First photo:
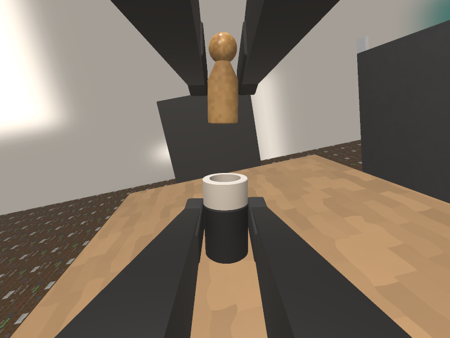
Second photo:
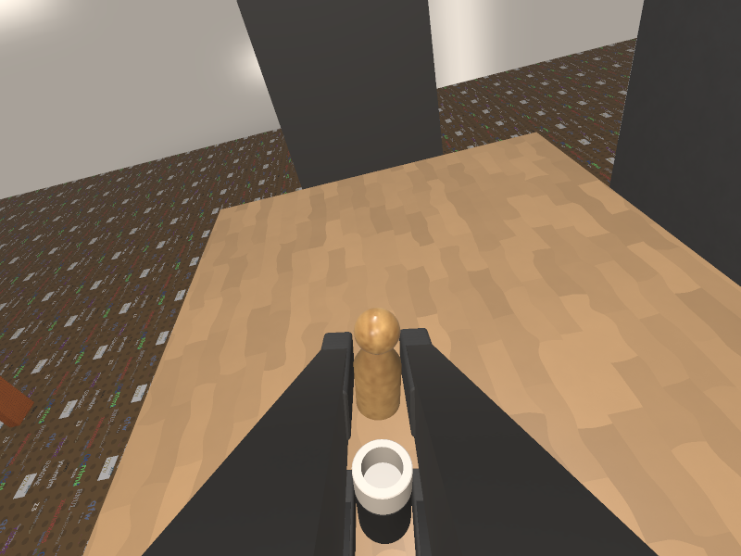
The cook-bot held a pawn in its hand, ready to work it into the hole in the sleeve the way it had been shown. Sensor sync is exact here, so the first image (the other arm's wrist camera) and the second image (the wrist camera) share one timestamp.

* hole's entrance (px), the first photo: (225, 177)
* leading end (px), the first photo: (222, 123)
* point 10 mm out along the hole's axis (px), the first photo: (224, 159)
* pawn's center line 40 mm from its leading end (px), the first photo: (222, 43)
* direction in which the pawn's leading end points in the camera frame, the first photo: [0.00, 0.97, 0.24]
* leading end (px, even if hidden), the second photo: (378, 401)
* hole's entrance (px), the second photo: (382, 466)
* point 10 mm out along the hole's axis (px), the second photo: (381, 453)
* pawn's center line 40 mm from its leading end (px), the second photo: (376, 325)
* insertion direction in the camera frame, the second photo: [0.04, 0.80, 0.60]
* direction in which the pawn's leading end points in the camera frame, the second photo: [0.02, 0.78, 0.63]
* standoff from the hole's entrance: 0.028 m
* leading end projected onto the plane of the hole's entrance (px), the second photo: (380, 442)
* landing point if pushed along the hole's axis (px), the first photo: (224, 173)
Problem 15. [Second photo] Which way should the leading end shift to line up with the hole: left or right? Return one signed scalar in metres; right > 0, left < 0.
0.000
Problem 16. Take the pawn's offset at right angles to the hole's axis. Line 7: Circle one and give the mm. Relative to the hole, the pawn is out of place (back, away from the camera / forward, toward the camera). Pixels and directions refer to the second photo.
Back, away from the camera, 10 mm
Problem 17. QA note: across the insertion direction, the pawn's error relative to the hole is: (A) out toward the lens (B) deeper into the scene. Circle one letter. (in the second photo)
B
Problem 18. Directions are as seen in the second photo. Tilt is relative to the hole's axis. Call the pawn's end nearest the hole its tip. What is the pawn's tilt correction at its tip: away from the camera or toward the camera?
The tip needs 2° toward the camera.
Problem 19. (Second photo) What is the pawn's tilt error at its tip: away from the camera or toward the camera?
The tip is off by 2° away from the camera.
